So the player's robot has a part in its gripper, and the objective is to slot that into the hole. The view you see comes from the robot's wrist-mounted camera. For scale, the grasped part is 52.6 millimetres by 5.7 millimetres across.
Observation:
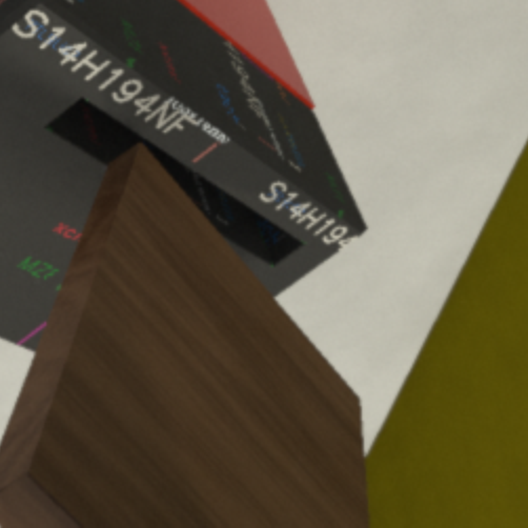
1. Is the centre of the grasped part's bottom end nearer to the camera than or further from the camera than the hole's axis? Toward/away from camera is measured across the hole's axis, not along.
further
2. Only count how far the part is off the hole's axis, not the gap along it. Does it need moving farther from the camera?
No.
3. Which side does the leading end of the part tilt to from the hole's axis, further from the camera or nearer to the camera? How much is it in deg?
further, 25°
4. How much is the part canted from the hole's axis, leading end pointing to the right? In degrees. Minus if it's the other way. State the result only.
13
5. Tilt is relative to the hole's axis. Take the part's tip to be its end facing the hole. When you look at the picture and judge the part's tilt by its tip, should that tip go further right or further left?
The tip should go further left.
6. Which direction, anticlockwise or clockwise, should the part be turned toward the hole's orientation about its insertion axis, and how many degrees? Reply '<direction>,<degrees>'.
anticlockwise,3
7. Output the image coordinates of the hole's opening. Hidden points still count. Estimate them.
(189, 192)
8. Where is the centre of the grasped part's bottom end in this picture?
(240, 285)
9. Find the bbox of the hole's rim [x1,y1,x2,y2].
[45, 97, 304, 266]
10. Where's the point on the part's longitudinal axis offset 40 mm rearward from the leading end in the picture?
(218, 485)
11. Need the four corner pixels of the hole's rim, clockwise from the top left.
(45, 127), (82, 97), (304, 244), (273, 266)
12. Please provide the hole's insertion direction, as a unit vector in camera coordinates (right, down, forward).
[-0.31, -0.63, 0.71]
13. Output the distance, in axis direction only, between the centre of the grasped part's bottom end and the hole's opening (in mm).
15 mm
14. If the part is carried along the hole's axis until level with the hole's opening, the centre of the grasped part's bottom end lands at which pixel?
(214, 209)
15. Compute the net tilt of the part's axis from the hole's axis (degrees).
28°
